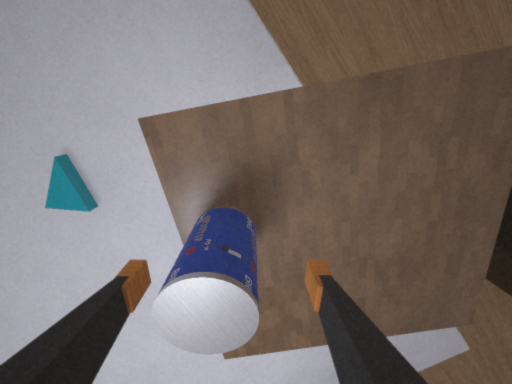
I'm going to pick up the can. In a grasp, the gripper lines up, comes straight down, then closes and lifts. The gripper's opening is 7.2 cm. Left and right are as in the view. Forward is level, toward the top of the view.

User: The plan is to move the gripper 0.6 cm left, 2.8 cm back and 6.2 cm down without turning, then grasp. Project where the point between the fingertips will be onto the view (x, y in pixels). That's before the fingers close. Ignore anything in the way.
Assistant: (231, 243)

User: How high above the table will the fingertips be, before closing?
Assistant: 7.4 cm

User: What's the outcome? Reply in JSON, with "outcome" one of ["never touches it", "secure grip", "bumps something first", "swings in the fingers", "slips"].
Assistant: {"outcome": "bumps something first"}

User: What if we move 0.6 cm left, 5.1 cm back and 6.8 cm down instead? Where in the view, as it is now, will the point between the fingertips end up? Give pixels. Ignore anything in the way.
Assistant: (232, 262)

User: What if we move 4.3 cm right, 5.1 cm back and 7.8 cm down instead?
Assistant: (286, 253)

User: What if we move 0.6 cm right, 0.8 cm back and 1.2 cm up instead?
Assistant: (240, 305)

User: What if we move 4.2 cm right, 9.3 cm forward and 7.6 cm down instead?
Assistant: (298, 74)
